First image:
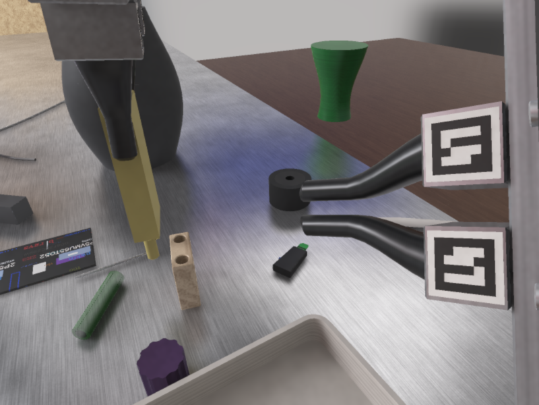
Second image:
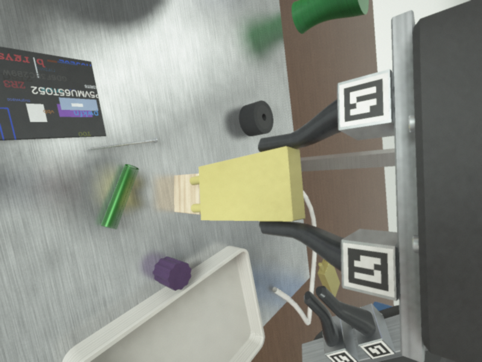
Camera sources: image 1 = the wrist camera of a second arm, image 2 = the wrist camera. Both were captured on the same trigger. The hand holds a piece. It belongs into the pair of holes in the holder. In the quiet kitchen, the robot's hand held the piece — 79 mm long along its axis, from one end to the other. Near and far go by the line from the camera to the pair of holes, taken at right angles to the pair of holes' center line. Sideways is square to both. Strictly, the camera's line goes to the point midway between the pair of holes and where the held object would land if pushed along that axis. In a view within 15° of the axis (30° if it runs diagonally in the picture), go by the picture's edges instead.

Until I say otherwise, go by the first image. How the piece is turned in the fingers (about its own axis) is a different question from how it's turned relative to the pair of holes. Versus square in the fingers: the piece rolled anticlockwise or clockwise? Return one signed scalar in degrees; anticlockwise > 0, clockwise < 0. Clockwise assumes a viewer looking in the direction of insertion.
-0.8

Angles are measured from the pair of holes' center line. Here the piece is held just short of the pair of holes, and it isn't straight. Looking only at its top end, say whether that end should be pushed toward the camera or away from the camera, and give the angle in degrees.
Toward the camera, 4.5°

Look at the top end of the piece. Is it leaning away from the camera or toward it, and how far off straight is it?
Away from the camera, 4.5 degrees

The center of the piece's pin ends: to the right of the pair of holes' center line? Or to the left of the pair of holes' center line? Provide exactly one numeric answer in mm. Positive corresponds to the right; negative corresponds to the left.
-13.3
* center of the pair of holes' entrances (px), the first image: (180, 248)
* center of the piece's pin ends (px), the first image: (154, 247)
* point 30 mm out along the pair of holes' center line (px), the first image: (171, 202)
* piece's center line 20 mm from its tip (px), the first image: (146, 214)
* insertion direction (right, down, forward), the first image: [0.02, 0.85, 0.53]
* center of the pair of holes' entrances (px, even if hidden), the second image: (204, 193)
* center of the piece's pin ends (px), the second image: (193, 194)
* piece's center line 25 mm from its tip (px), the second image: (217, 191)
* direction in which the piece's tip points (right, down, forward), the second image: [-0.73, 0.10, 0.68]
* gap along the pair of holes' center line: 4.2 mm
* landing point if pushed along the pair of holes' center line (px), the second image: (189, 194)
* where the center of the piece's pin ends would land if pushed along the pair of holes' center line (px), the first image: (155, 253)
